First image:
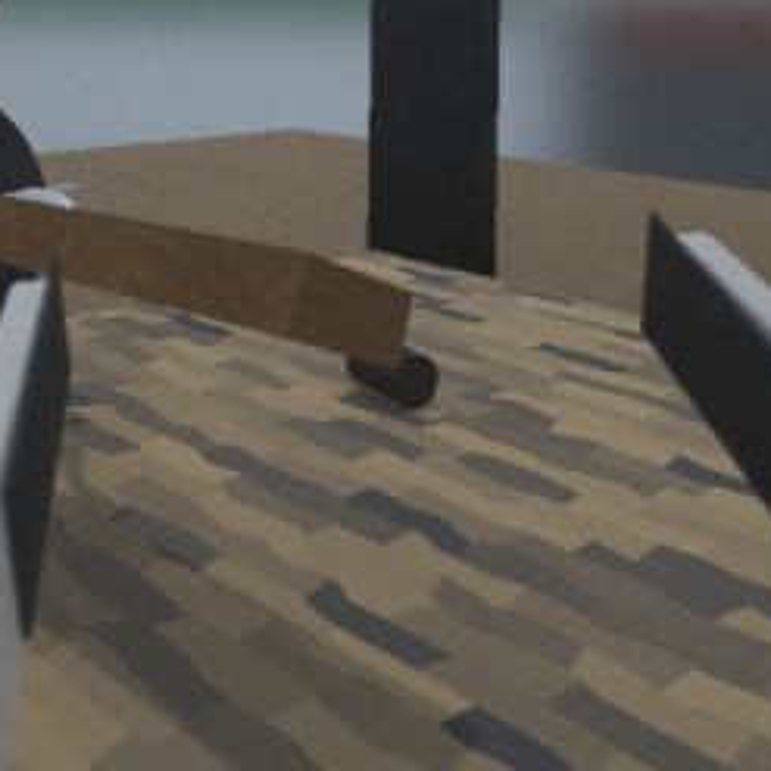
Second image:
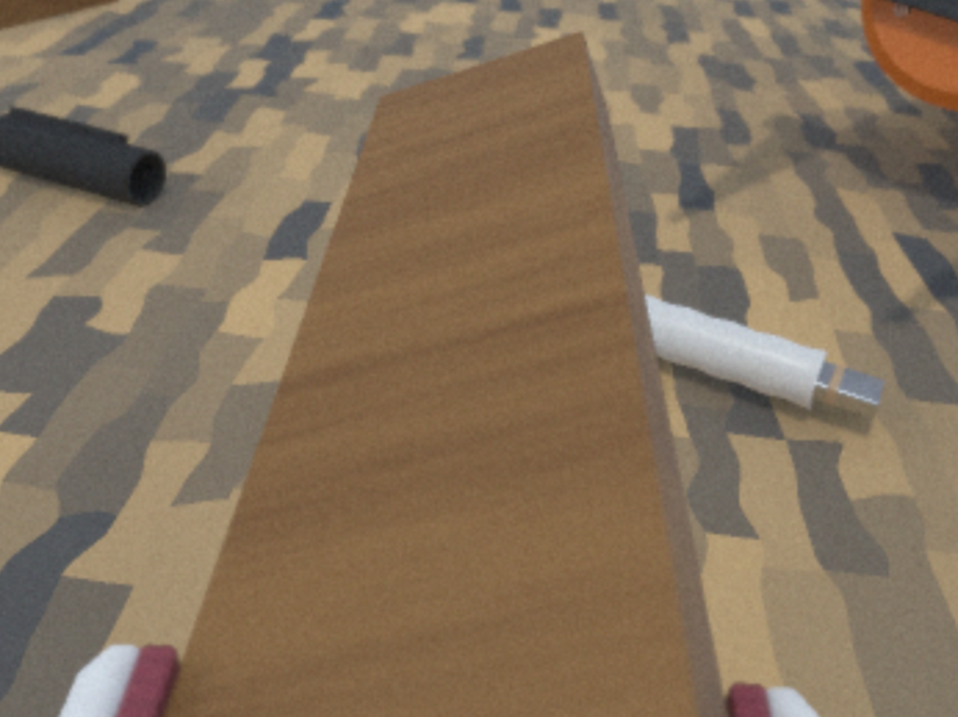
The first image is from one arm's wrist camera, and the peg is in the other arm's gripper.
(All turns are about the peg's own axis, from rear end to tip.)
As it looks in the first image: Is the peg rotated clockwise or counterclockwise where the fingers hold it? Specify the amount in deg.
23 degrees clockwise
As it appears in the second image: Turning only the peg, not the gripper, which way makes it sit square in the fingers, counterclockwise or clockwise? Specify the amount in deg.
23 degrees clockwise
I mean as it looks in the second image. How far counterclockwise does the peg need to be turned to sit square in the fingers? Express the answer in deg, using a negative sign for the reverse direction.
-23
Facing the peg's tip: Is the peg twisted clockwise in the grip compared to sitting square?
yes
